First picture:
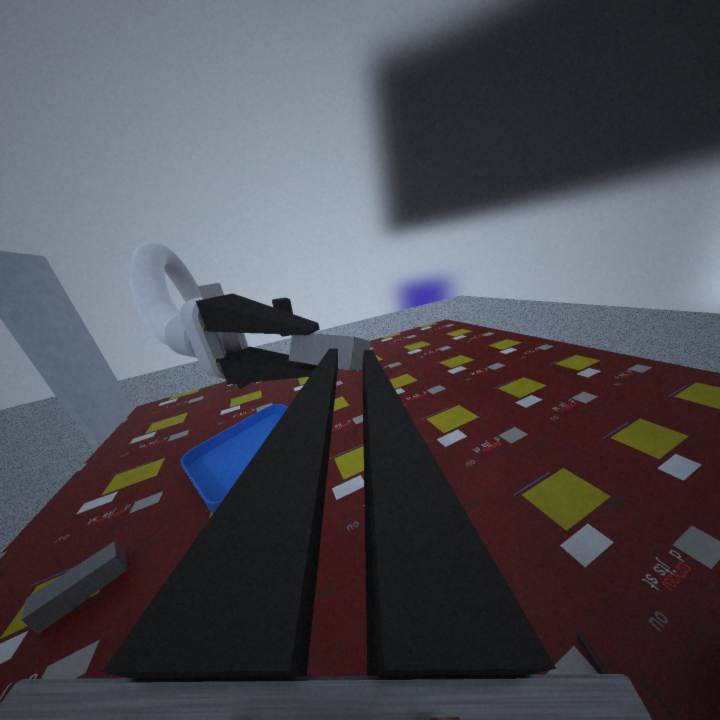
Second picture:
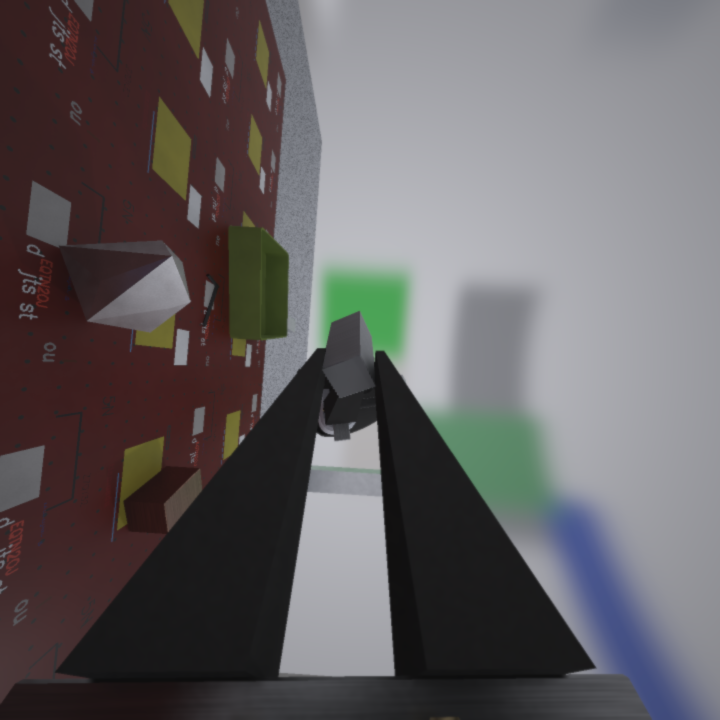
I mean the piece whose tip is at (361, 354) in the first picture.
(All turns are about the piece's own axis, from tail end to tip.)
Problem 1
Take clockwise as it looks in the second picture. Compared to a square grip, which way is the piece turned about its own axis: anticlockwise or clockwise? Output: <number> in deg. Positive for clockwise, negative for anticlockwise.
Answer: -27
